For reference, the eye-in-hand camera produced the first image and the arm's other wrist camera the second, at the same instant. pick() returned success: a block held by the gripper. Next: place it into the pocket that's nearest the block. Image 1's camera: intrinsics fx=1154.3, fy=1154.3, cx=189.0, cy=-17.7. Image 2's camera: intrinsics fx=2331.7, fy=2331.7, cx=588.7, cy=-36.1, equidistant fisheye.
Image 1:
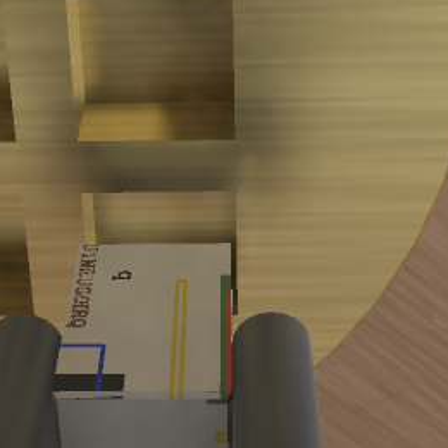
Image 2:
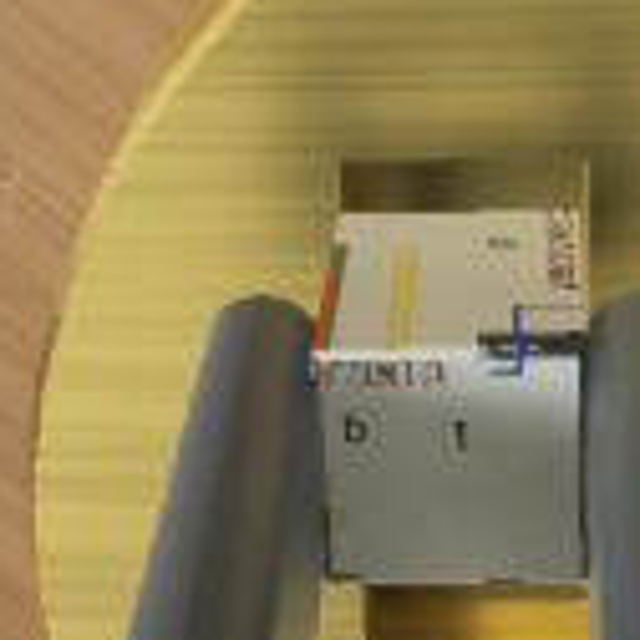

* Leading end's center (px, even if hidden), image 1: (157, 301)
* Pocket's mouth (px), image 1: (161, 255)
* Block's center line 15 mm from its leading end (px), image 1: (151, 387)
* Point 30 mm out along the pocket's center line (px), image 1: (148, 424)
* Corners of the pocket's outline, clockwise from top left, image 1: (81, 192), (235, 191), (237, 314), (91, 315)
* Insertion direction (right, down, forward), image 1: [0.02, -0.41, 0.91]
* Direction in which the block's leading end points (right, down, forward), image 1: [0.03, -0.41, 0.91]
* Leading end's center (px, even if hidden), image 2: (462, 318)
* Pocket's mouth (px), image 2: (465, 271)
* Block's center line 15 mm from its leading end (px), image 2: (456, 402)
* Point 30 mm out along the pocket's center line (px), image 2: (454, 437)
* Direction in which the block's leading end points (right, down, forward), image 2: [-0.02, -0.27, 0.96]
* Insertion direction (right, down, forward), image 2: [-0.02, -0.27, 0.96]
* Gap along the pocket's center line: 0.94 cm
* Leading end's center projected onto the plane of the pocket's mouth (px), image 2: (465, 271)
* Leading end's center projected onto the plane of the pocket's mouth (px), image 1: (161, 255)
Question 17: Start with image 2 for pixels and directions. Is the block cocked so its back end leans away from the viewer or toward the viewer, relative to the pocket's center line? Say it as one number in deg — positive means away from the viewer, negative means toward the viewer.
0
